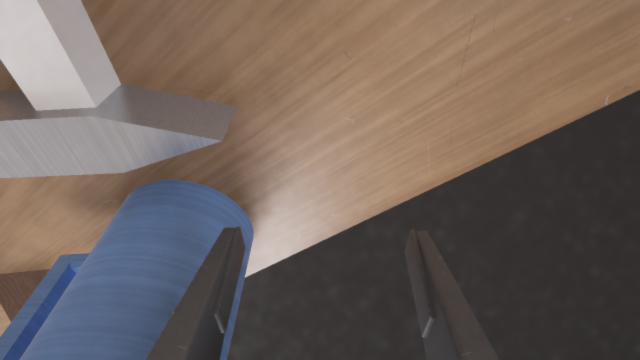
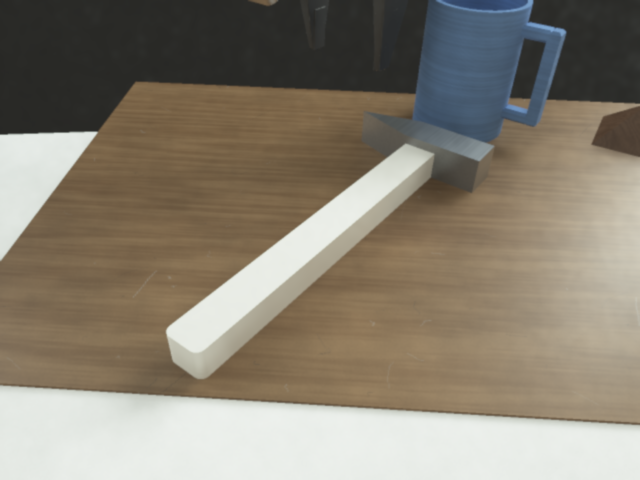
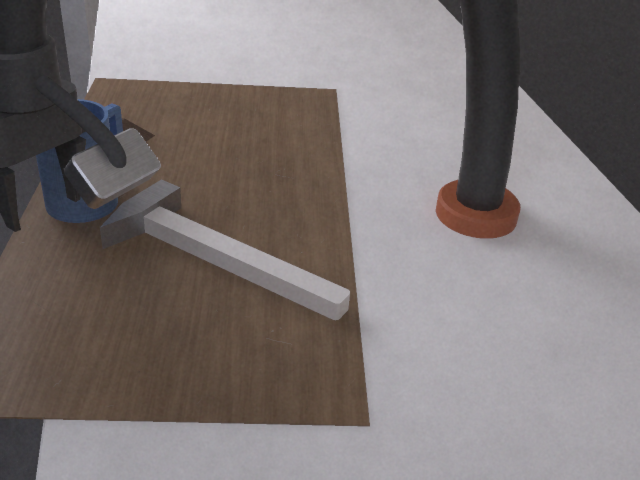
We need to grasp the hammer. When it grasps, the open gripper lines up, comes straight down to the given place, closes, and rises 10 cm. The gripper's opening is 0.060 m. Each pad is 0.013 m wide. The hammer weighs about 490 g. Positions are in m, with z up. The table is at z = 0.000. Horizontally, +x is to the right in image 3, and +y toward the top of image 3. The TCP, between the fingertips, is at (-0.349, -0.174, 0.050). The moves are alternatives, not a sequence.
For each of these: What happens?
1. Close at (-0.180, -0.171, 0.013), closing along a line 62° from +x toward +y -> It swings in the fingers, since they grip too far from its center of mass.
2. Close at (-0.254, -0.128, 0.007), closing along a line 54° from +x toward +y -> It's held firmly, and lifts cleanly.
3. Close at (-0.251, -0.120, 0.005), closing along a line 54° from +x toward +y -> It's held firmly, and lifts cleanly.
